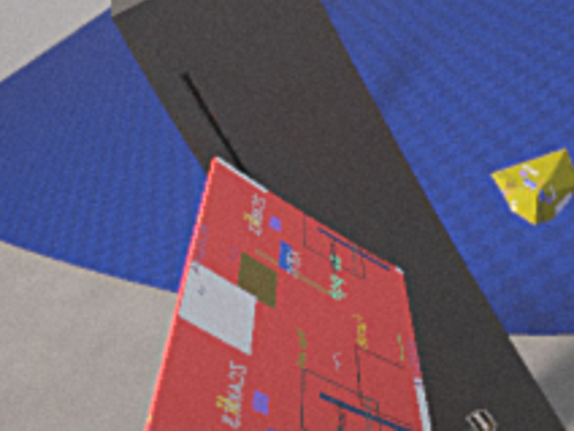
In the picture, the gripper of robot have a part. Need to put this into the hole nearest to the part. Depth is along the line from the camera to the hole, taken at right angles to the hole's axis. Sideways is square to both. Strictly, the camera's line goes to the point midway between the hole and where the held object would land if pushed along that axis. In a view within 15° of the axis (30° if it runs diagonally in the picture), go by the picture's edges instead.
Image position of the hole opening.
(241, 168)
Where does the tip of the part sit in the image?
(311, 219)
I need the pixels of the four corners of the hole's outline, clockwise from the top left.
(184, 79), (189, 77), (295, 244), (290, 246)
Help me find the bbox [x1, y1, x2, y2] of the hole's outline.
[184, 77, 295, 246]
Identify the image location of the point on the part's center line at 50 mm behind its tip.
(311, 374)
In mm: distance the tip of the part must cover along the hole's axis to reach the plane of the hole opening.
11.4 mm
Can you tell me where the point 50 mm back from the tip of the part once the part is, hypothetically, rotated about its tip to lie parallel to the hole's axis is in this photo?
(390, 342)
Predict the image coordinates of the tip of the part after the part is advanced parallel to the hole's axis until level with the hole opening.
(298, 199)
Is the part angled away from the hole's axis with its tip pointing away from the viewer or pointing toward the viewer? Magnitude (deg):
toward, 1°
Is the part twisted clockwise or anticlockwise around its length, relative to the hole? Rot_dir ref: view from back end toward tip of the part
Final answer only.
anticlockwise
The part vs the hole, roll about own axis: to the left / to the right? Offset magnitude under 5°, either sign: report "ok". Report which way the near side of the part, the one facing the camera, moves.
left
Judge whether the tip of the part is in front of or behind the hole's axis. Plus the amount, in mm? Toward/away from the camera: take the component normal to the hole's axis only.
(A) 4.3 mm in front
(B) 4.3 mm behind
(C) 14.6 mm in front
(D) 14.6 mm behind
D
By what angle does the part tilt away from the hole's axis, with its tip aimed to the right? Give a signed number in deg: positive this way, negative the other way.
+17
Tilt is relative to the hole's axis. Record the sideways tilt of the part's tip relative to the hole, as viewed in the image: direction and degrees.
Right, 17°
